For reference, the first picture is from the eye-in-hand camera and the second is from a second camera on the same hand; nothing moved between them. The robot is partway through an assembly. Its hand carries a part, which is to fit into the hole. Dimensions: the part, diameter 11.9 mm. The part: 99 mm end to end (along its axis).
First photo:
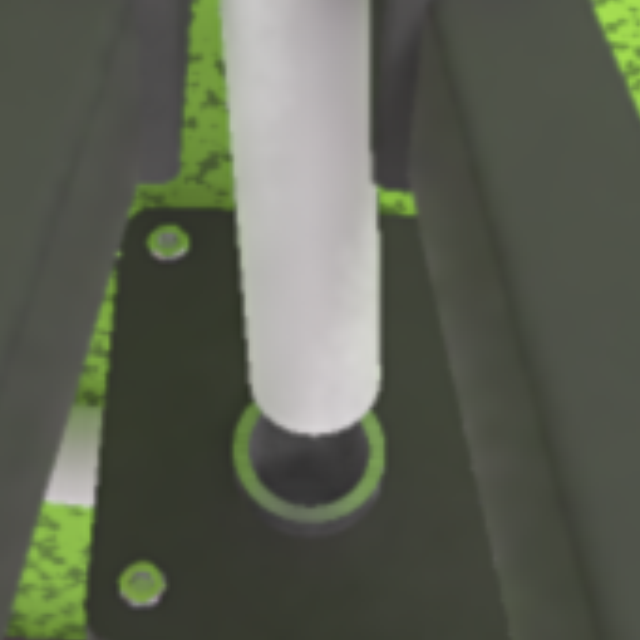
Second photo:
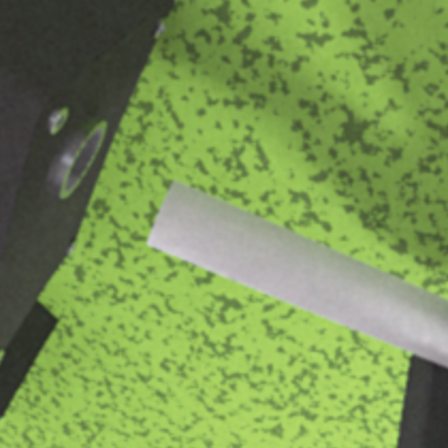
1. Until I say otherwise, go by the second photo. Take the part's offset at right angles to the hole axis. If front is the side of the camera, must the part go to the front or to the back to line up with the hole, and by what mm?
To the back, 1.2 mm.
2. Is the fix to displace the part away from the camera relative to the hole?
Yes
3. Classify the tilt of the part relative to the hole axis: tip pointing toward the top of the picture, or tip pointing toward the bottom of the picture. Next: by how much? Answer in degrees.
Down, 6°
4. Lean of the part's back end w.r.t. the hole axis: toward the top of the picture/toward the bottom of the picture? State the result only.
Up
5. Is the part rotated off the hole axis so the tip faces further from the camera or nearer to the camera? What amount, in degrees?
Nearer, 2°
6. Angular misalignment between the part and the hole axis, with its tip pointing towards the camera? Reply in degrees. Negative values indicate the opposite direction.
2
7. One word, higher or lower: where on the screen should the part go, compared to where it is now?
higher
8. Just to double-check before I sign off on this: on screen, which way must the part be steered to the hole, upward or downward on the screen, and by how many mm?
Upward, 1.1 mm
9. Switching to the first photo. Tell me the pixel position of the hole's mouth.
x=309, y=448
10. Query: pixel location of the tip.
x=315, y=377
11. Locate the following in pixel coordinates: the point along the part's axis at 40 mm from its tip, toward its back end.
x=300, y=79
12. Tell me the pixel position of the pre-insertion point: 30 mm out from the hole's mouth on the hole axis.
x=319, y=284
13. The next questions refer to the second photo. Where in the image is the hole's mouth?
x=83, y=159
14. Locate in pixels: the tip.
x=161, y=212
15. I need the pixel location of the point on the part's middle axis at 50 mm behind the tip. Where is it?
x=414, y=319
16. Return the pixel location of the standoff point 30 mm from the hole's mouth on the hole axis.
x=229, y=243
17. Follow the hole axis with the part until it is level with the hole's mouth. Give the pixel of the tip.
x=79, y=164
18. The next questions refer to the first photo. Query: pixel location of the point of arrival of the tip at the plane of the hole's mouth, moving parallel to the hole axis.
x=309, y=464
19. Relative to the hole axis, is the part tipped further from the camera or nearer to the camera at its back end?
Further
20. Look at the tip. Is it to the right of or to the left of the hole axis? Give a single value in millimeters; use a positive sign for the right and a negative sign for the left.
0.1
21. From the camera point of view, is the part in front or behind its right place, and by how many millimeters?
In front, 1.7 mm
